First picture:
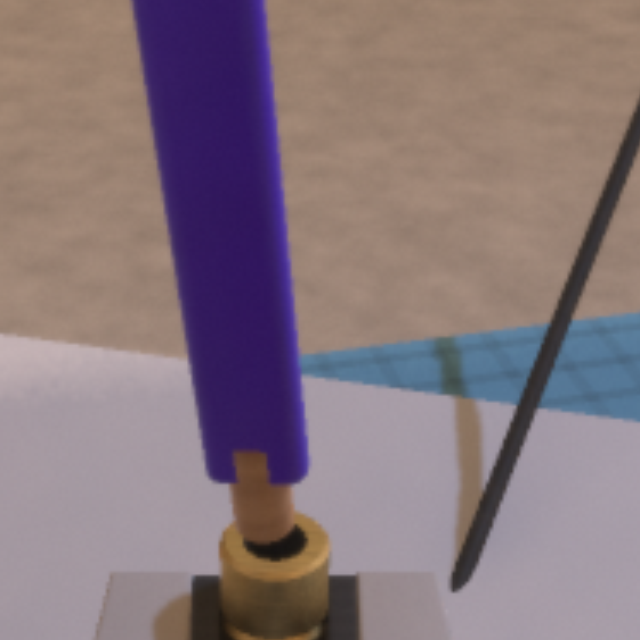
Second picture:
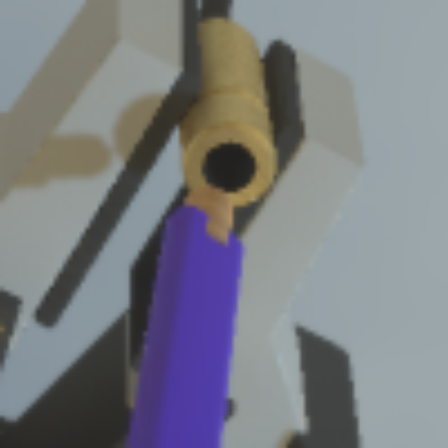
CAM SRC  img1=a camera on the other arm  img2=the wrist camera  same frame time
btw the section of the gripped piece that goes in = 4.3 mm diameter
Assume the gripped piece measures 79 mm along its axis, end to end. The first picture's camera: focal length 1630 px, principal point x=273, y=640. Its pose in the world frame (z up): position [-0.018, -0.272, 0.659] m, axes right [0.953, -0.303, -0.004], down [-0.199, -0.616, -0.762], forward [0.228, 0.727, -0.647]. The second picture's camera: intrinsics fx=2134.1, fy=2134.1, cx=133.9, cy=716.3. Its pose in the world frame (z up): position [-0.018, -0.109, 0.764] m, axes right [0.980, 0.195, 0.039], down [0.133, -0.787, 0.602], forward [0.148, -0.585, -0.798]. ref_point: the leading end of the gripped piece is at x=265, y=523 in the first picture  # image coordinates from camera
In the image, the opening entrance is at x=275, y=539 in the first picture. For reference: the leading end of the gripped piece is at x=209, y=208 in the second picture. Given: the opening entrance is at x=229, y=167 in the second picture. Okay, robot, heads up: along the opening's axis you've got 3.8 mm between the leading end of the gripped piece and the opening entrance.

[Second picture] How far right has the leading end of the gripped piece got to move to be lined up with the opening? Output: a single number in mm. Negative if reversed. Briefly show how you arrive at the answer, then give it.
Tip at x=209, y=208, opening at x=229, y=167
Gap along the axis ≈ 3.8 mm
Pushed straight in, it lands at x=207, y=188
Its miss has a component of 24.3 px left
Scale that way ≈ 11.38 px/mm
Offset = 24.3 / 11.38 = 2.1 mm
Final answer: 2.1
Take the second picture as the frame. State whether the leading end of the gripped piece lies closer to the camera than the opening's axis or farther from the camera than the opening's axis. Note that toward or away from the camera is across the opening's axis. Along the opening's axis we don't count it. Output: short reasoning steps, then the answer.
The second picture: tip at x=209, y=208, opening at x=229, y=167
The first picture: tip at x=265, y=523, opening at x=275, y=539
Let g be the gap along the axis, d the offset away from the second picture's camera, and s the offset to the right in the second picture
s ≈ -2.1 mm
In the second picture it looks 3.2 mm out along the axis: 0.44 g + 0.9 d + 0.01 s = 3.2
In the first picture it looks 1.2 mm out along the axis: 0.76 g - 0.52 d + 0.38 s = 1.2
Solving: g = 3.8 mm, d = 1.7 mm
Final answer: Farther
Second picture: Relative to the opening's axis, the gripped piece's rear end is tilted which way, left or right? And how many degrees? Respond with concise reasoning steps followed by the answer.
Tip at x=209, y=208
30 mm back along its center line: x=182, y=393
If it were straight, that would be at x=227, y=390
The difference has a component of 44.9 px left
At about 13.11 px/mm, that's 44.9 / 13.11 = 3.4 mm
Its rear end leans asin(3.4 / 30) = 7° that way, so its tip points right
Final answer: Left, 7°
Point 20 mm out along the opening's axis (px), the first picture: x=276, y=308
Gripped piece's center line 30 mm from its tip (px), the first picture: x=217, y=149
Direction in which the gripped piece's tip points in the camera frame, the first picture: [0.09, 0.67, 0.73]
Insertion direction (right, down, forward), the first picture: [-0.01, 0.72, 0.69]
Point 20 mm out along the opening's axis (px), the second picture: x=242, y=279
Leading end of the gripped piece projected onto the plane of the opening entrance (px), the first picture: x=265, y=562
